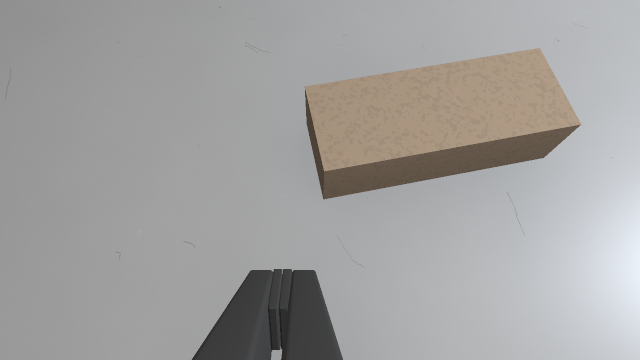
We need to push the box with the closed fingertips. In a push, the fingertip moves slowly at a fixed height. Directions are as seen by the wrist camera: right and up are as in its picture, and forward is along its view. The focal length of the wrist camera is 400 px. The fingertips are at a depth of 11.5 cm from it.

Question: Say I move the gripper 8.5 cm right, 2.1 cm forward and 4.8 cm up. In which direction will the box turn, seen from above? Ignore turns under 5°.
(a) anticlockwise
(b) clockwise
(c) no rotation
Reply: a
